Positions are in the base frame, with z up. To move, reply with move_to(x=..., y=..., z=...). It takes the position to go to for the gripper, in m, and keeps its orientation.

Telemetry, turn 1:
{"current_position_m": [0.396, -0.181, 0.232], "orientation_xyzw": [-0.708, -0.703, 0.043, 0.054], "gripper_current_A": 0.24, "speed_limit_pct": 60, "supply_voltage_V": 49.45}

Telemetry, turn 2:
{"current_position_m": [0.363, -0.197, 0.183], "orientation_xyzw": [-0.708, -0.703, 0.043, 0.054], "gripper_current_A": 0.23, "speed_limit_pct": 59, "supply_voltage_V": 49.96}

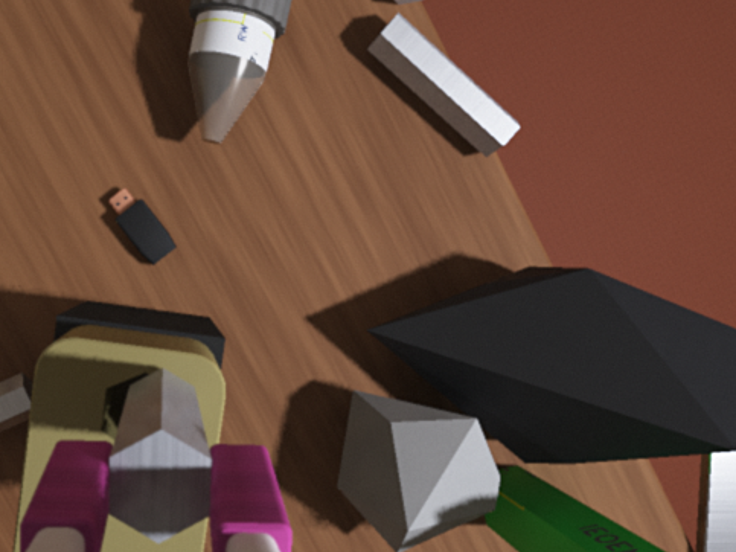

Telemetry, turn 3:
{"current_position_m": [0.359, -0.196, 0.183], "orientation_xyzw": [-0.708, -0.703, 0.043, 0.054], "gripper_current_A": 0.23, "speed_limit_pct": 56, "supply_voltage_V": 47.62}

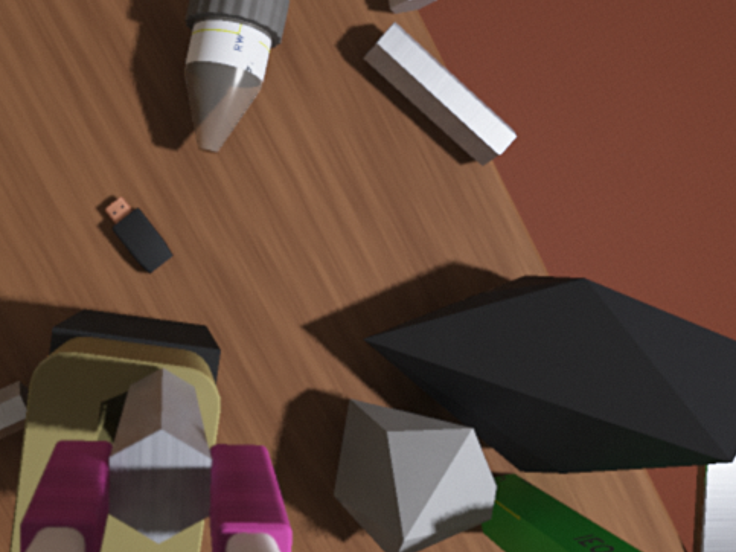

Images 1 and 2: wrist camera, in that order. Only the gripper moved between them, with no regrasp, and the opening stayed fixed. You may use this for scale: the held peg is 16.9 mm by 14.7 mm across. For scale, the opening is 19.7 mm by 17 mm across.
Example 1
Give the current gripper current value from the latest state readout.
0.23 A
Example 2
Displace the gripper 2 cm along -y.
move_to(x=0.359, y=-0.216, z=0.183)
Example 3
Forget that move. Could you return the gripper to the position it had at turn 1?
move_to(x=0.396, y=-0.181, z=0.232)
